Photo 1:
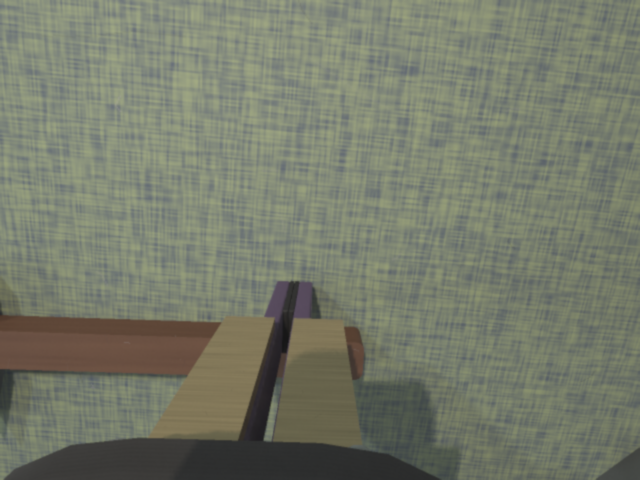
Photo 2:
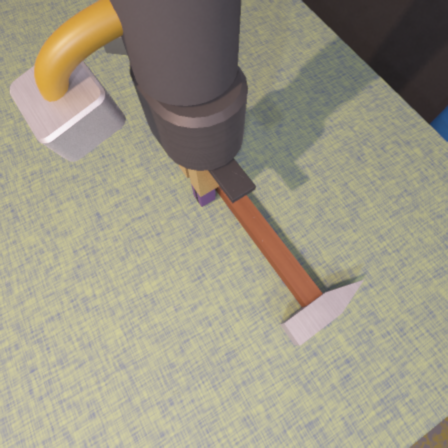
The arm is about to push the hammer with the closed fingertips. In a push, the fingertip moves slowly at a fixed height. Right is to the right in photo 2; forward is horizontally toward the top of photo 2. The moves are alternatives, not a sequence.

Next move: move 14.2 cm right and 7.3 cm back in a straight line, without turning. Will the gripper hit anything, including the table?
Yes

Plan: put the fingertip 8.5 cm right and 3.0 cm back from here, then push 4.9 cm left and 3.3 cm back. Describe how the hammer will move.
It slides, and turns counterclockwise by about 35° (seen from above).

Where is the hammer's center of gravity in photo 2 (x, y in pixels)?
(309, 300)

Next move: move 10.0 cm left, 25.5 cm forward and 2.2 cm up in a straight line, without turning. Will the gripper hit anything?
Yes.

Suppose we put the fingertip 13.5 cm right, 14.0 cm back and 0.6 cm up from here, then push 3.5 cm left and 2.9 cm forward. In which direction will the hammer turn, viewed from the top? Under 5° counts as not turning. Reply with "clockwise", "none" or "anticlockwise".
none

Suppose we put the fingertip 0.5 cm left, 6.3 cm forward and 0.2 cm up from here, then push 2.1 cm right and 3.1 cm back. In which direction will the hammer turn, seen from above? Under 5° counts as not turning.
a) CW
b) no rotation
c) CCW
b

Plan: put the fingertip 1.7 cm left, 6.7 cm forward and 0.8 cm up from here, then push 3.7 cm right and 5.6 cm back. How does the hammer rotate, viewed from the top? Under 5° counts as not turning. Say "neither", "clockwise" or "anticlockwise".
neither

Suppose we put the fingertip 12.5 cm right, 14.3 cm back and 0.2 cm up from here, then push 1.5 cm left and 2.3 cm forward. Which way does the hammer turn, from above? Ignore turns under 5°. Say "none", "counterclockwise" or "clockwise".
none

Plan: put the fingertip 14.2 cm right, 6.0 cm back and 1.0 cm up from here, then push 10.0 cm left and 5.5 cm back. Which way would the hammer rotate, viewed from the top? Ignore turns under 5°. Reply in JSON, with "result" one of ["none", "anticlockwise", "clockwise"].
{"result": "anticlockwise"}

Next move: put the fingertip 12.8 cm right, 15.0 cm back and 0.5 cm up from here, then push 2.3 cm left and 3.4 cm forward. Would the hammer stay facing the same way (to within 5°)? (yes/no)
yes

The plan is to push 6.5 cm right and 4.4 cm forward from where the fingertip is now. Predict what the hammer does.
It slides, and turns clockwise by about 25° (seen from above).

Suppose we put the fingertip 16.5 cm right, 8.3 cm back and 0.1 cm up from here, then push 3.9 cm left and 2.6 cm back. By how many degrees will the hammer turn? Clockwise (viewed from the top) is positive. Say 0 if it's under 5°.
12

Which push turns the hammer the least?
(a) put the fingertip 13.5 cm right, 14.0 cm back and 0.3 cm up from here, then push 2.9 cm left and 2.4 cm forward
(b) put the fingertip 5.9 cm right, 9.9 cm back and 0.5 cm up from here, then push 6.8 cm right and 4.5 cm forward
(a)
